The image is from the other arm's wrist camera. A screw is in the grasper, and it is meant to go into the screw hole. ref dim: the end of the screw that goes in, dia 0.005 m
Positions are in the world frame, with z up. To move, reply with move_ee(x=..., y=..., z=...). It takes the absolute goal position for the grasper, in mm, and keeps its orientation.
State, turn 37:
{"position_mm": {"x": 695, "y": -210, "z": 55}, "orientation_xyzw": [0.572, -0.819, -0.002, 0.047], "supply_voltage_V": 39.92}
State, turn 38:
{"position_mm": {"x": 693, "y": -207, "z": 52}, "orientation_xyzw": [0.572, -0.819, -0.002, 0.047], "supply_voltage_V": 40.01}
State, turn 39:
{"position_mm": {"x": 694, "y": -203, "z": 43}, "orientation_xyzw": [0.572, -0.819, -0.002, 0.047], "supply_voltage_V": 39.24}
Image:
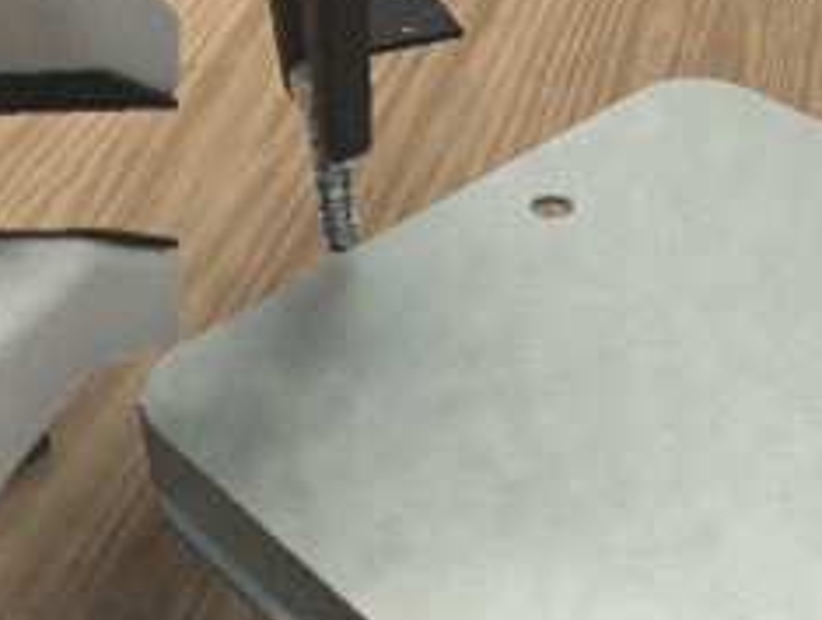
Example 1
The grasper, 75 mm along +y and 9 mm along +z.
move_ee(x=694, y=-128, z=52)

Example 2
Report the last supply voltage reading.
39.24 V
